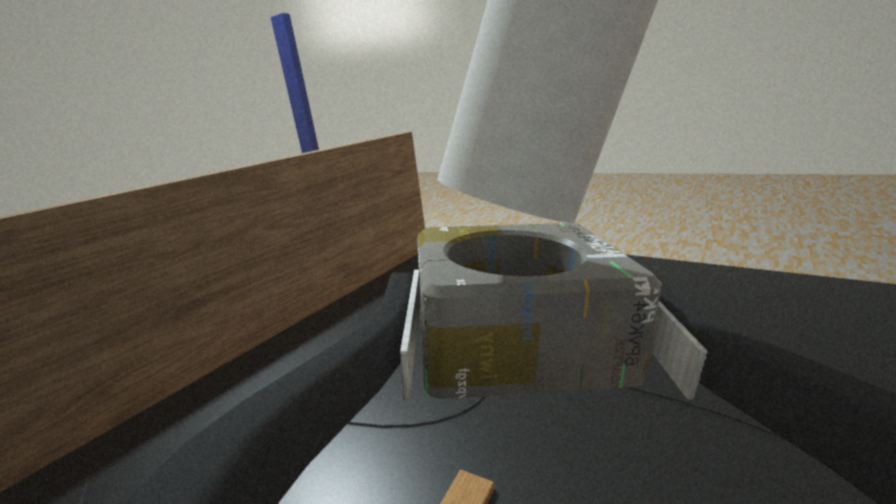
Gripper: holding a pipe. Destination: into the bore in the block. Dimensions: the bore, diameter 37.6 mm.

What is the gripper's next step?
Swing the pipe's tail end 16 degrees left and 6 degrees towards the camera, pivoting on its tip. Move the pipe 2.8 mm right and 9.8 mm away from the camera. Then guide it straight in.

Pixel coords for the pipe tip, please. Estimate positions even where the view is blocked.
(505, 199)

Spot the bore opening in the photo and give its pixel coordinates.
(513, 249)

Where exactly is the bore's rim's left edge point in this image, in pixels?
(448, 246)

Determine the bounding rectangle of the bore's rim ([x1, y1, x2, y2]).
[447, 231, 582, 274]

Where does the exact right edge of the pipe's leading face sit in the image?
(574, 220)

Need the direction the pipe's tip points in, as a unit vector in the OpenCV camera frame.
[-0.28, 0.93, 0.25]

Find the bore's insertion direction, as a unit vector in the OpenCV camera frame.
[0.01, 0.95, 0.33]

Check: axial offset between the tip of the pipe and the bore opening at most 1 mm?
no

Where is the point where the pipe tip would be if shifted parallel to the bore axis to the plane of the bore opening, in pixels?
(502, 260)

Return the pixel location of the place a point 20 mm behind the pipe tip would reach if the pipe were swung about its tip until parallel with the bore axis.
(508, 115)
